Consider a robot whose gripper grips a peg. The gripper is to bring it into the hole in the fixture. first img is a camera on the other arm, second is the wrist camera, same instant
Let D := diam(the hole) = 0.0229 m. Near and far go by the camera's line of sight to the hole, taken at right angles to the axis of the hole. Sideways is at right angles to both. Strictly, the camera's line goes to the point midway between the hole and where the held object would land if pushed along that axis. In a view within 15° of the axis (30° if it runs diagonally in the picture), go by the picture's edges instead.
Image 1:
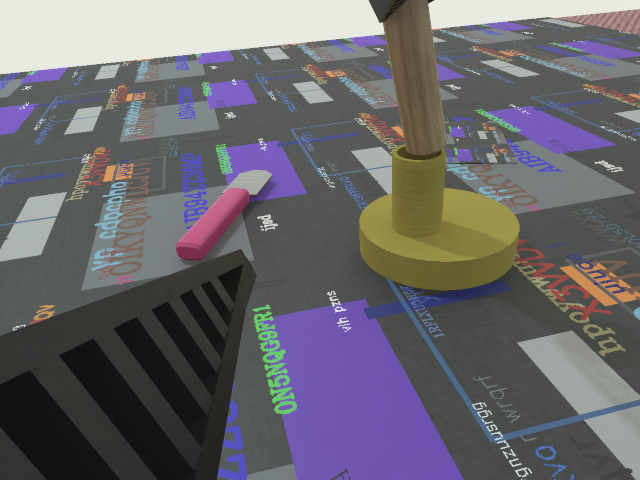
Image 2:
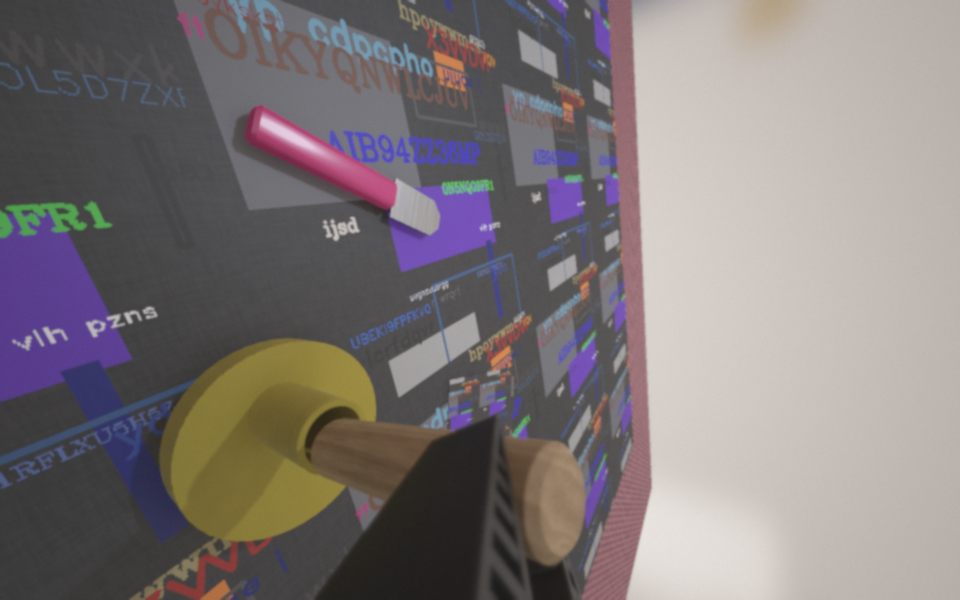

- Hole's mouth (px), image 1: (419, 152)
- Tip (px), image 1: (426, 148)
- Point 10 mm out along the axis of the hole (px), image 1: (419, 133)
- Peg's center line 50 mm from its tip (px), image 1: (411, 53)
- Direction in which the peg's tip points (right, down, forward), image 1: [0.25, 0.80, 0.55]
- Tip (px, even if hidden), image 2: (338, 447)
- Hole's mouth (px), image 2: (334, 436)
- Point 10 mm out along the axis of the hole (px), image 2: (349, 443)
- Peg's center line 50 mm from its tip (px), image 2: (418, 466)
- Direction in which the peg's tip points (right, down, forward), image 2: [-0.74, 0.17, 0.65]
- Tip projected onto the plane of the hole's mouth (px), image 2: (335, 446)
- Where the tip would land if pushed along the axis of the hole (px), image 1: (426, 151)
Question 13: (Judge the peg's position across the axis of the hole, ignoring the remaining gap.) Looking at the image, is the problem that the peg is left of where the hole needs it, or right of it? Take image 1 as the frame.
It's right of it.
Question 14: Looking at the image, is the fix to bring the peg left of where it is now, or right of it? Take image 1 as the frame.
The fix is to bring it left.
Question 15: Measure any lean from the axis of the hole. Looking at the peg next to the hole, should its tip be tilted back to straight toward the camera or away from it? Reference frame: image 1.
Its tip should be tilted back toward the camera.
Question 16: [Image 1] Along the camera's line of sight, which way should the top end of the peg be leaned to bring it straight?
Away from the camera
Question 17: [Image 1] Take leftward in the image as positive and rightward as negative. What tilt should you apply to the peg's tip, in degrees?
10°
